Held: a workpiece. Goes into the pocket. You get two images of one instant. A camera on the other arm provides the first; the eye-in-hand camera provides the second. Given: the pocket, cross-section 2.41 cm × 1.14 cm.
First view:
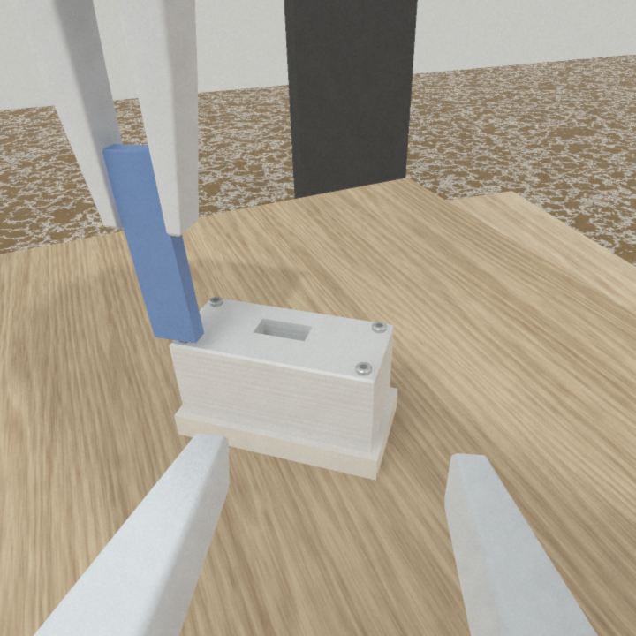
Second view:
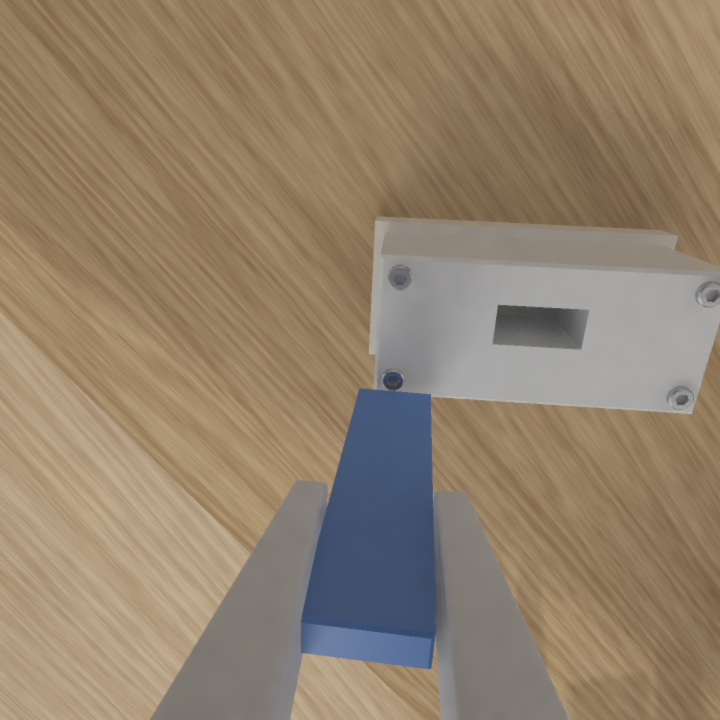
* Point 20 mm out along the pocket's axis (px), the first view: (280, 291)
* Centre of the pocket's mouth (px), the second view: (540, 327)
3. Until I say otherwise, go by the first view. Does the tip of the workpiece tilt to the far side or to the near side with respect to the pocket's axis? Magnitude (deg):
Near side, 1°
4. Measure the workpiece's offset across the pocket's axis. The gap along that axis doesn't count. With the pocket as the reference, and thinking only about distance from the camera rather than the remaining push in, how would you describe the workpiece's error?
Closer to the camera than the target
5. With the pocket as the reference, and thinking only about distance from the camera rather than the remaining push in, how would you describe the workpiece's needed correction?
Further from the camera
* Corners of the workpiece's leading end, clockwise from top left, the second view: (361, 389), (428, 394), (426, 414), (360, 408)
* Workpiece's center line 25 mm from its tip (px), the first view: (166, 285)
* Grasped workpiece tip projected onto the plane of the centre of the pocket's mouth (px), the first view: (181, 345)
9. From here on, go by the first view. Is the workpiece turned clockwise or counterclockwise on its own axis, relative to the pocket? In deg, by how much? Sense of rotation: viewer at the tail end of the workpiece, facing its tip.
0°
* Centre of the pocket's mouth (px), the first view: (283, 329)
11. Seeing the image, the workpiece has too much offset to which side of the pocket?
The left
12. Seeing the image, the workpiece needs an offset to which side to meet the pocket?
The right
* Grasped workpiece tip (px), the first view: (179, 336)
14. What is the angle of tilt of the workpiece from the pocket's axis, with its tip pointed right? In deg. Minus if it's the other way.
2
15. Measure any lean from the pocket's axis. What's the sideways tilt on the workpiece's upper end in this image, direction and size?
Left, 2°
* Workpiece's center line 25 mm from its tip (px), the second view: (388, 447)
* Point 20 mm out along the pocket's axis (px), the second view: (560, 353)
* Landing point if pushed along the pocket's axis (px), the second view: (394, 394)
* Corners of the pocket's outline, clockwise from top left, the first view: (262, 318), (312, 326), (304, 341), (253, 332)
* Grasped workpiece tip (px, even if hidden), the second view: (394, 401)
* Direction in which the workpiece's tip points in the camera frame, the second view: [0.11, -0.37, 0.92]
